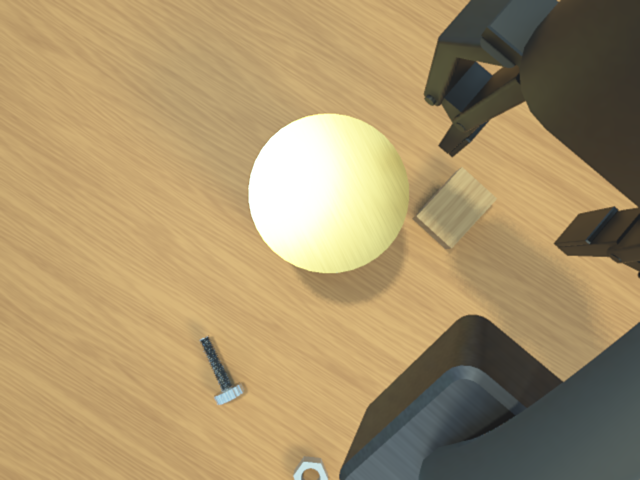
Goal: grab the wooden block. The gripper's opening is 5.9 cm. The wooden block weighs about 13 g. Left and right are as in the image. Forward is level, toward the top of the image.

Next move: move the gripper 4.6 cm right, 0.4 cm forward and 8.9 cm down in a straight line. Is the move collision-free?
Yes.
